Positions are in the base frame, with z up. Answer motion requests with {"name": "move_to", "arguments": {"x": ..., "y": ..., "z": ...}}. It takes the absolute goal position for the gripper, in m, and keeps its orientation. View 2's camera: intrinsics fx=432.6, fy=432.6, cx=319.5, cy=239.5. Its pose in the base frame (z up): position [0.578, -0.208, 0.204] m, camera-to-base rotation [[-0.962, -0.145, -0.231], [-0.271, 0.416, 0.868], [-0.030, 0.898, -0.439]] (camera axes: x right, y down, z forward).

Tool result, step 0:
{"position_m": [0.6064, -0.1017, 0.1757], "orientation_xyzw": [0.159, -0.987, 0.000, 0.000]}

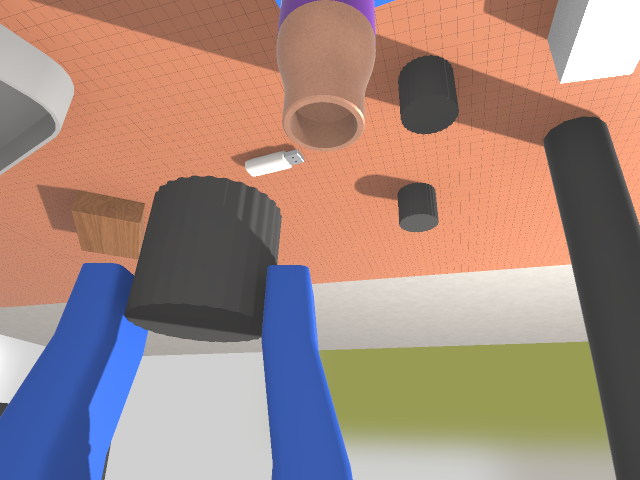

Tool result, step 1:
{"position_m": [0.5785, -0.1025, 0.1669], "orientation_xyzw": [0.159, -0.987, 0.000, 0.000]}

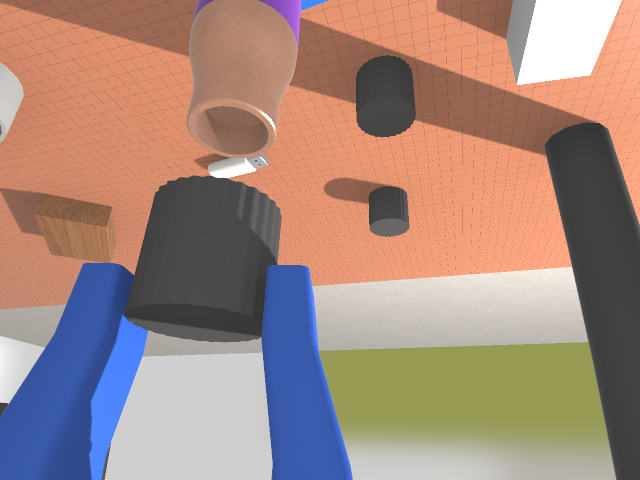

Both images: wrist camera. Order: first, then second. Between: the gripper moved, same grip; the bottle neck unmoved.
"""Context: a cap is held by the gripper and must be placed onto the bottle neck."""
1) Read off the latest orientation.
[0.159, -0.987, 0.000, 0.000]
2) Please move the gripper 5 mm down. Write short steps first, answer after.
Now at [0.5785, -0.1025, 0.1669]
Move by [0.0000, 0.0000, -0.0050]
x: 0.5785 + 0.0000 = 0.5785
y: -0.1025 + 0.0000 = -0.1025
z: 0.1669 - 0.0050 = 0.1619
So: {"name": "move_to", "arguments": {"x": 0.5785, "y": -0.1025, "z": 0.1619}}
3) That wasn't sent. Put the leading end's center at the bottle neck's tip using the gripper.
{"name": "move_to", "arguments": {"x": 0.5783, "y": -0.1023, "z": 0.1396}}
